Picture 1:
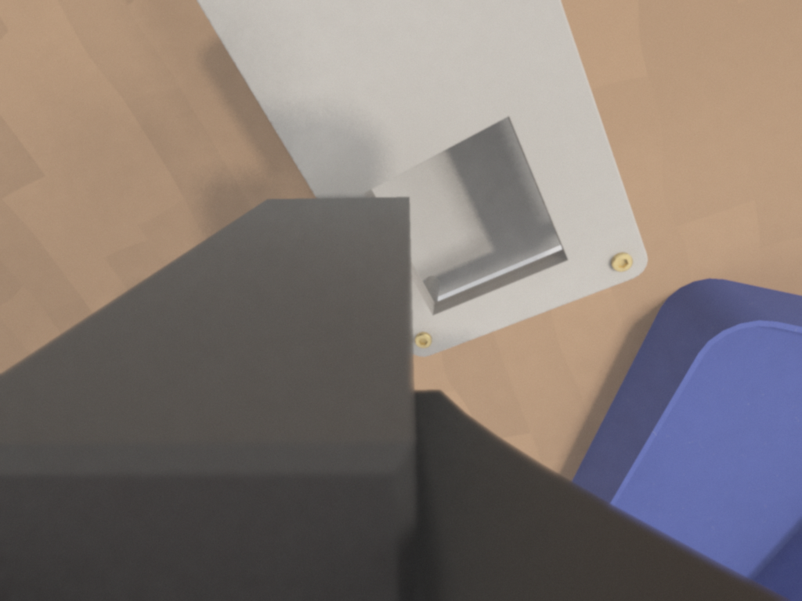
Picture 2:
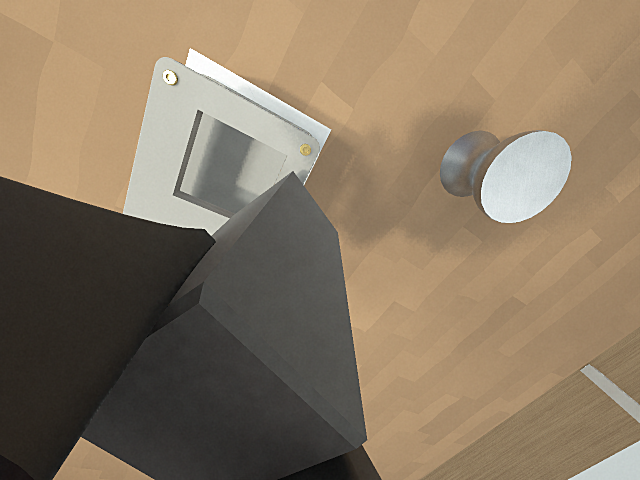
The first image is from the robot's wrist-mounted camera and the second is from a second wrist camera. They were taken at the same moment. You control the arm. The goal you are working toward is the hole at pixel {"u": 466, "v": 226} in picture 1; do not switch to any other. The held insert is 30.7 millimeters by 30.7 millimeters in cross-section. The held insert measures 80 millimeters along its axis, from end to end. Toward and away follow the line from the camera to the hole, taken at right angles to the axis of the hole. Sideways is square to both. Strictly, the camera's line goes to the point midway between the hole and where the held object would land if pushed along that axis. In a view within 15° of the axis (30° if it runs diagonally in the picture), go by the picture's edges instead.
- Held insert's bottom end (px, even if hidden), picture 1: [343, 264]
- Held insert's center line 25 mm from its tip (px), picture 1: [325, 308]
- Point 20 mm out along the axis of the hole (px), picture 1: [467, 258]
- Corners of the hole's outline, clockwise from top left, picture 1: [363, 193], [509, 115], [568, 260], [432, 315]
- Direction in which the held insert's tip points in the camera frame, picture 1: [0.01, -0.39, 0.92]
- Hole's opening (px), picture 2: [229, 175]
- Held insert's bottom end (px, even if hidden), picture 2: [286, 222]
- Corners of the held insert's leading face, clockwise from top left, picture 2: [238, 214], [292, 174], [333, 230], [281, 264]
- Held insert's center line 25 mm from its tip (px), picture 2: [276, 248]
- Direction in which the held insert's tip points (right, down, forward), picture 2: [0.01, -0.39, 0.92]
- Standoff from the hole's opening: 0.68 cm
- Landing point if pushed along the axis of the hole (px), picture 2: [287, 216]
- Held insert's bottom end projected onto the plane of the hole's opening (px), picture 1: [350, 253]

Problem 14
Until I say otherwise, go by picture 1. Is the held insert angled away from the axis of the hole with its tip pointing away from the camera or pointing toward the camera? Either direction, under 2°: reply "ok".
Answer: Away

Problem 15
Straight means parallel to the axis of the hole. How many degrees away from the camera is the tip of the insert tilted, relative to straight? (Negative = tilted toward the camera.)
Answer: 5°

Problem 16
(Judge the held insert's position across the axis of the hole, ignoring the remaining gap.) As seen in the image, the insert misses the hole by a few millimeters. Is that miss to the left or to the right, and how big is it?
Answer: To the left, 24.0 mm

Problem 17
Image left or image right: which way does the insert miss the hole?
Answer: Image left

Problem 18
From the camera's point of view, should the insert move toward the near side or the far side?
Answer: Toward the near side.

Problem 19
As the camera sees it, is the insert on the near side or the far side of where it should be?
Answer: the far side

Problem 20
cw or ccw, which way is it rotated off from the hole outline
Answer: cw

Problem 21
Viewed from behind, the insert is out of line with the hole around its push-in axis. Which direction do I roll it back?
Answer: Counterclockwise

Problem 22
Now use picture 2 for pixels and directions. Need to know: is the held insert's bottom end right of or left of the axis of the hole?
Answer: Right

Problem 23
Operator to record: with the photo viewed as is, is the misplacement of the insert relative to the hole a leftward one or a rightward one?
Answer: Rightward
